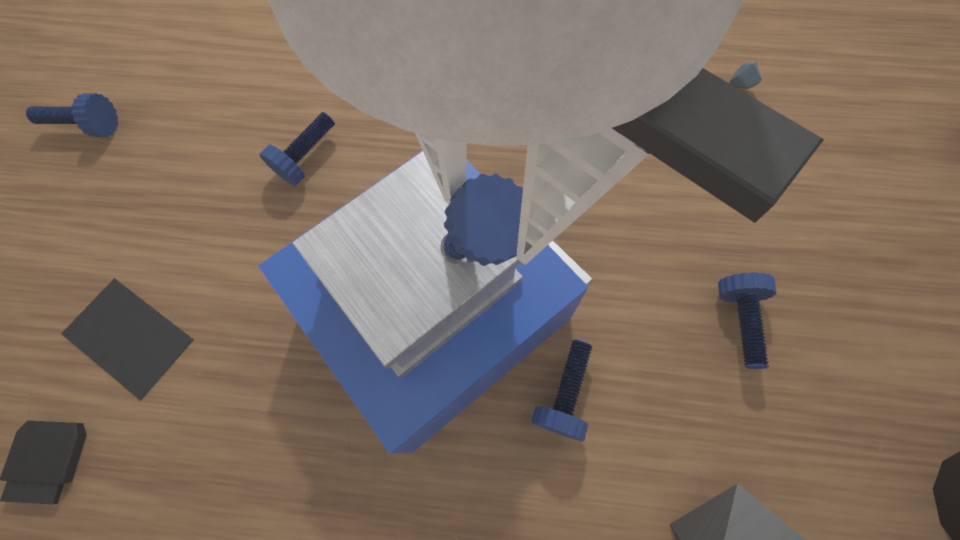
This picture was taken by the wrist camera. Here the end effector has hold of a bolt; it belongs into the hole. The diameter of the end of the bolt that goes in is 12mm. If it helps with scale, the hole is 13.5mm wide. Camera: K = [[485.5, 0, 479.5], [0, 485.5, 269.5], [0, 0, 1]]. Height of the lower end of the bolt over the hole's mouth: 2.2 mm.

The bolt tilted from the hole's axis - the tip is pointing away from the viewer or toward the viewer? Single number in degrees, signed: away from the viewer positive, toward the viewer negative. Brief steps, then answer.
Tip at [457, 246]
30 mm back along its center line: [477, 230]
If it were straight, that would be at [450, 212]
The difference has a component of 19.3 px toward the viewer
At about 2.54 px/mm, that's 19.3 / 2.54 = 7.6 mm
Its top leans asin(7.6 / 30) = 15° that way, so its tip points away from the viewer
Answer: 15
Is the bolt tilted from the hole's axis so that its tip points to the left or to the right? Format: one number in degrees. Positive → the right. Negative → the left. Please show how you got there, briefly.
Tip at [457, 246]
30 mm back along its center line: [477, 230]
If it were straight, that would be at [450, 212]
The difference has a component of 22.5 px to the right
At about 2.81 px/mm, that's 22.5 / 2.81 = 8.0 mm
Its top leans asin(8.0 / 30) = 15° that way, so its tip points to the left
Answer: -15
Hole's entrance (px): [459, 246]
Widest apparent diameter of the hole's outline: 32 px
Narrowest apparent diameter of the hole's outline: 29 px
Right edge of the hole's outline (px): [474, 243]
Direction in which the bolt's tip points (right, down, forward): [-0.28, 0.14, 0.95]
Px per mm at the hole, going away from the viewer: 2.2
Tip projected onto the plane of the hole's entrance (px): [457, 248]
